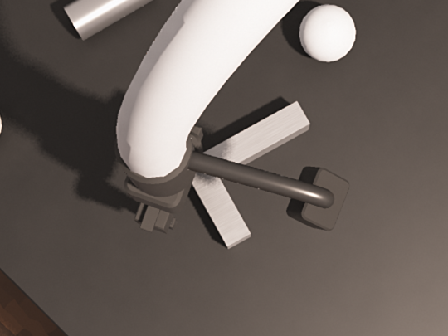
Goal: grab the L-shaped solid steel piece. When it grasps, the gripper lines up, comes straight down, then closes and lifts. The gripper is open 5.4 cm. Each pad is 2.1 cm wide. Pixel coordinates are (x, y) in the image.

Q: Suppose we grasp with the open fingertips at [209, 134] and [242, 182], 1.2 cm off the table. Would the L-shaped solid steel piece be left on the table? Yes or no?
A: No
